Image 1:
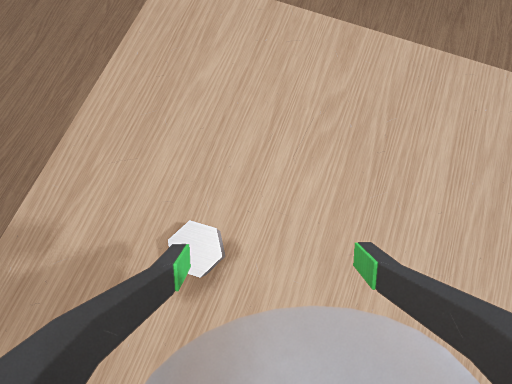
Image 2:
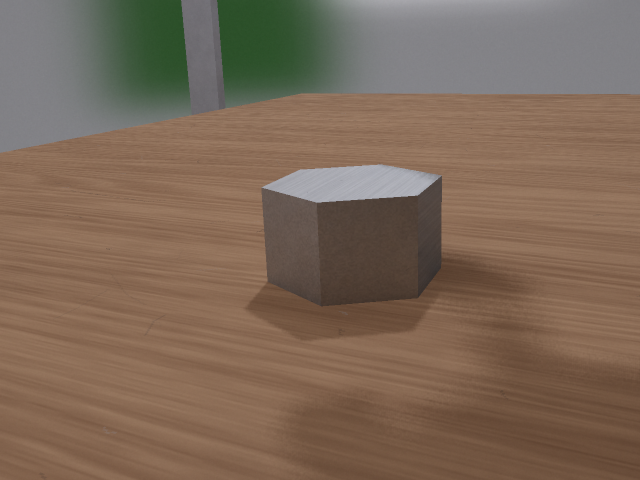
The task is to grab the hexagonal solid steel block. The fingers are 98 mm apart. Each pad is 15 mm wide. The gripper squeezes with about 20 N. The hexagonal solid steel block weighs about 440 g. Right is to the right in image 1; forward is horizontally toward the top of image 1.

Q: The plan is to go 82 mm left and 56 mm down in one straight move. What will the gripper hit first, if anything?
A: Nothing
